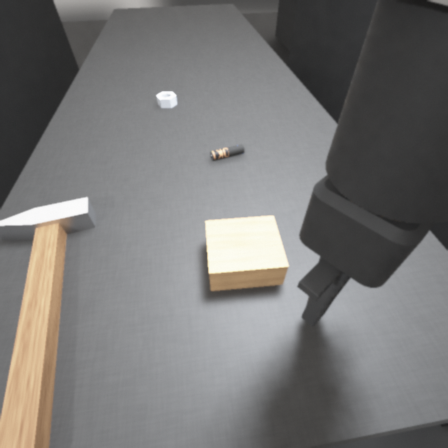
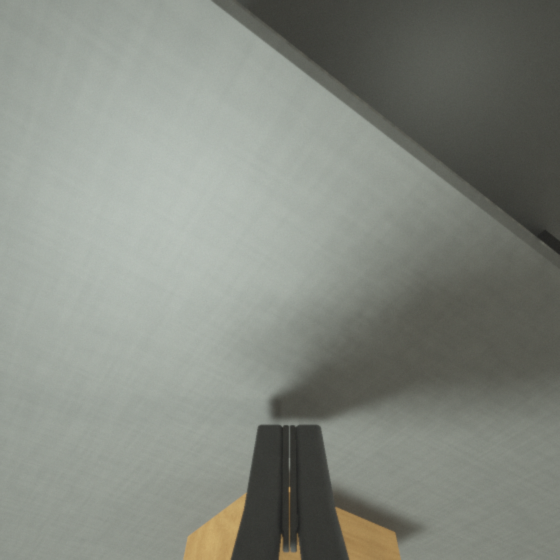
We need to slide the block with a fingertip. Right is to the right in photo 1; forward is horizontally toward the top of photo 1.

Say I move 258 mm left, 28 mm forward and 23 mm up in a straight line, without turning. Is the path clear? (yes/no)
yes
